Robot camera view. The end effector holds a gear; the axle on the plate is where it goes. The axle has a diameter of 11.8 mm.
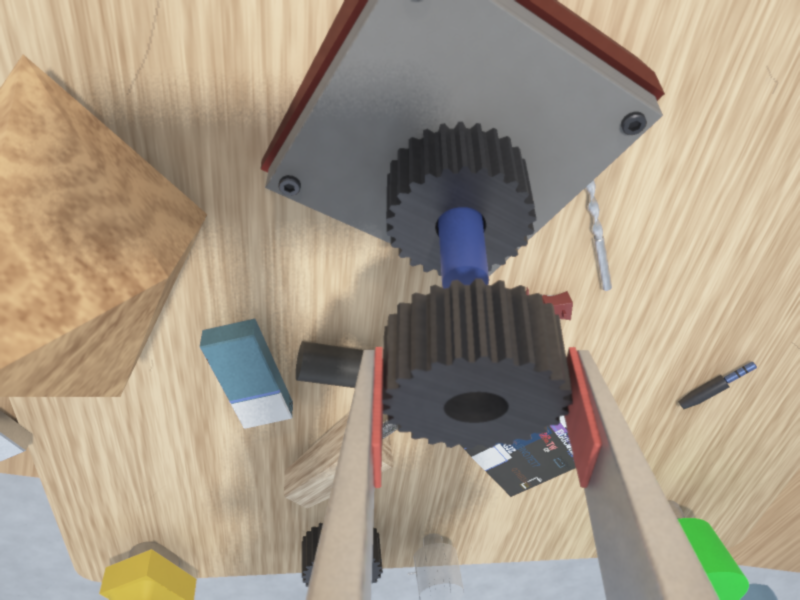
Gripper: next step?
Tilt the gear's back end 2.7 degrees to the near side, pivoting on its leading end. Shift the gear 1.9 mm to the far side. Then push it straight on.
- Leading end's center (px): (471, 334)
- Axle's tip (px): (465, 282)
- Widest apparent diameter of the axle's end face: 47 px
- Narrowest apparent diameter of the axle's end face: 31 px
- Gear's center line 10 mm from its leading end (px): (473, 371)
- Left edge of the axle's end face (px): (441, 284)
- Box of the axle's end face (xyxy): [441, 265, 489, 297]
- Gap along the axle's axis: 17.8 mm
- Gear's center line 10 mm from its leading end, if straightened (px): (474, 370)
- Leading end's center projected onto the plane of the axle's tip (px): (466, 277)
